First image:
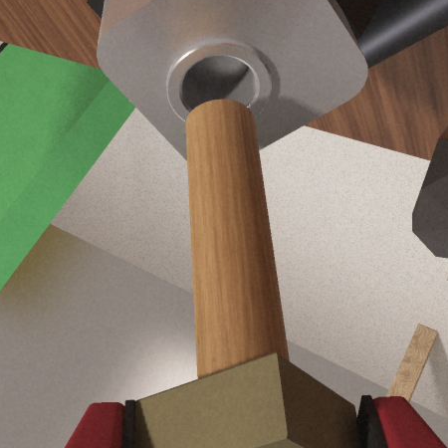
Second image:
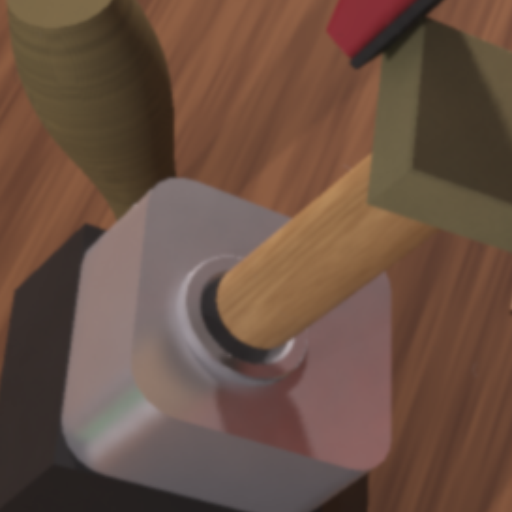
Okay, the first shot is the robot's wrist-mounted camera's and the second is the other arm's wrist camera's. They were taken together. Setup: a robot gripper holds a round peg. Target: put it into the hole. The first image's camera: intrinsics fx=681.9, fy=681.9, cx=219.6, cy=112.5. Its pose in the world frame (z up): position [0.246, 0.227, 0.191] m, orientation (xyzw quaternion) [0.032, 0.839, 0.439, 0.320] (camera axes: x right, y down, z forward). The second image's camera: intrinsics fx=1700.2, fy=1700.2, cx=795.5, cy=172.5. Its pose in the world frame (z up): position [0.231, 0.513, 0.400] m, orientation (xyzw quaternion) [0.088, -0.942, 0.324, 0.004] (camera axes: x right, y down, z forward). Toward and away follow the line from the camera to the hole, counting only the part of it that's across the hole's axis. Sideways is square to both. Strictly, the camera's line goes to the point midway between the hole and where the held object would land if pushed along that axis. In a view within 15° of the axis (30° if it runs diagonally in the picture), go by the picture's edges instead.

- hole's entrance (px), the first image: x=219, y=89
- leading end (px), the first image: x=220, y=123
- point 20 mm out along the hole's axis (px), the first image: x=225, y=136
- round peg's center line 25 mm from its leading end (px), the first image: x=227, y=204
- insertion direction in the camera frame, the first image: [-0.07, -0.58, 0.81]
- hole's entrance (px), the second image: x=248, y=316
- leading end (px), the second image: x=260, y=305
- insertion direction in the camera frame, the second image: [-0.71, 0.50, 0.49]
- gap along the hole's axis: 9.0 mm
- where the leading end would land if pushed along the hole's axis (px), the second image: x=234, y=326
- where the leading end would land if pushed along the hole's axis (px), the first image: x=217, y=103
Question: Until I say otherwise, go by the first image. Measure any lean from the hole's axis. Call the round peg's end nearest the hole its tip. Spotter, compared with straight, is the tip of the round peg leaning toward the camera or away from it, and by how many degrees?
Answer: Toward the camera, 10°
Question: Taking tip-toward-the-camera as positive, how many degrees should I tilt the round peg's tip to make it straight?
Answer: -10 degrees
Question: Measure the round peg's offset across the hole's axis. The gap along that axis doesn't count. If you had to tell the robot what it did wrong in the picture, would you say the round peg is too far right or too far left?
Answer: I'd say it's too far left.
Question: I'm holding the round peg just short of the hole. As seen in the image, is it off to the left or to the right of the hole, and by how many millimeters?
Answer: To the left, 0.8 mm
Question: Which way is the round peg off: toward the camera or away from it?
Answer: Away from the camera, 4.3 mm.
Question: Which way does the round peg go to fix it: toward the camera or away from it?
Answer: Toward the camera, 4.3 mm.
